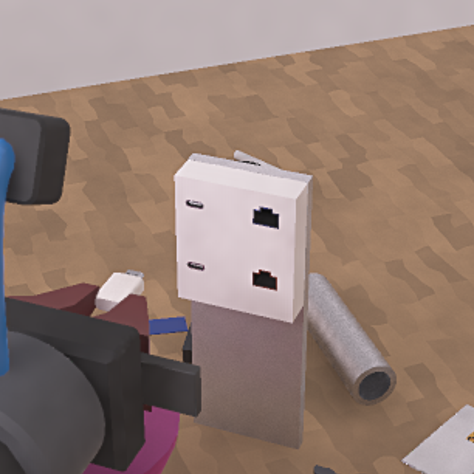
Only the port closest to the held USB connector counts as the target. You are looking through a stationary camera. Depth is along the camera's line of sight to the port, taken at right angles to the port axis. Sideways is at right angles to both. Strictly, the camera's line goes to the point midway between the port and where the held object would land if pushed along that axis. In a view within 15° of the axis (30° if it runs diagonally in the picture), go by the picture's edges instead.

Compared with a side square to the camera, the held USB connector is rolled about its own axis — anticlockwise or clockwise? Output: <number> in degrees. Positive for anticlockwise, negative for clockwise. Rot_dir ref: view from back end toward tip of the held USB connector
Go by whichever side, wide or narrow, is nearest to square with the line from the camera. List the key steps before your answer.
Across its tip, its midline runs from (127, 271) to (144, 274)
Square to the camera, that would run from (128, 267) to (143, 278)
So it's rolled about 35° anticlockwise
=> 35
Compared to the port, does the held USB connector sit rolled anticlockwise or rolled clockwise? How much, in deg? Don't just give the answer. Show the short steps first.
Across its tip, its midline runs from (127, 271) to (144, 274)
Matched to the port, that would run from (127, 271) to (144, 274)
So it's rolled about 0°
=> 0°
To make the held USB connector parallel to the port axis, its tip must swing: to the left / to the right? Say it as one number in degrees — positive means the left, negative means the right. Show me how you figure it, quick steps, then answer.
Tip at (135, 273)
20 mm back along its center line: (116, 296)
If it were straight, that would be at (116, 296)
The difference has a component of 0.0 px to the left
At about 2.31 px/mm, that's 0.0 / 2.31 = 0.0 mm
Its back end leans asin(0.0 / 20) = 0° that way
=> 0
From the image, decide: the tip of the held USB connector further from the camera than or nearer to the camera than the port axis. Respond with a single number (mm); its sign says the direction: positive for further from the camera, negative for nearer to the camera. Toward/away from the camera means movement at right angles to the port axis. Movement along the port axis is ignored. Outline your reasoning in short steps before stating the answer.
Tip at (135, 273), port at (194, 204)
Gap along the axis ≈ 66.1 mm
Pushed straight in, it lands at (194, 203)
Its miss has a component of 0.6 px nearer to the camera
Scale that way ≈ 1.63 px/mm
Offset = 0.6 / 1.63 = 0.4 mm
=> -0.4
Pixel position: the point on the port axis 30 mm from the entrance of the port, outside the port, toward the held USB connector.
(169, 234)
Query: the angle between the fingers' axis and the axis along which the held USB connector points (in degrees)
0
